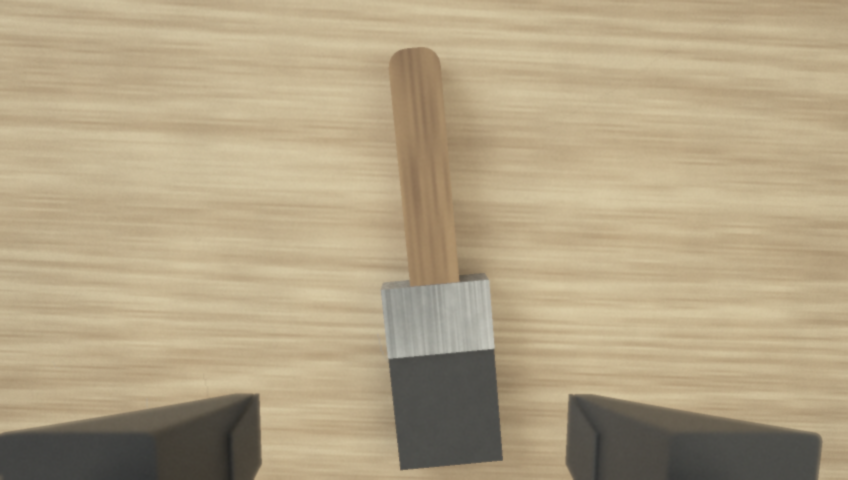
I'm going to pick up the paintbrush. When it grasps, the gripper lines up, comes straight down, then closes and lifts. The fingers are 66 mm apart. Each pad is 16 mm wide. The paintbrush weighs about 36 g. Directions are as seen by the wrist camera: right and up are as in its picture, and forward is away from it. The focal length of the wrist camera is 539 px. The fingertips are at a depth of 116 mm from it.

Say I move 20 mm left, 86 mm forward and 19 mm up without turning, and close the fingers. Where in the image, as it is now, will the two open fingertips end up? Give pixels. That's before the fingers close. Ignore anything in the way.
[276, 296] and [452, 297]

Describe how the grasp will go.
A finger hits the paintbrush on the way in.

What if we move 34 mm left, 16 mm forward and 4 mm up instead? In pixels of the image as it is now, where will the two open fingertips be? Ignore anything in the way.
[141, 390] and [411, 390]

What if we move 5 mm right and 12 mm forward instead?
[295, 412] and [572, 412]
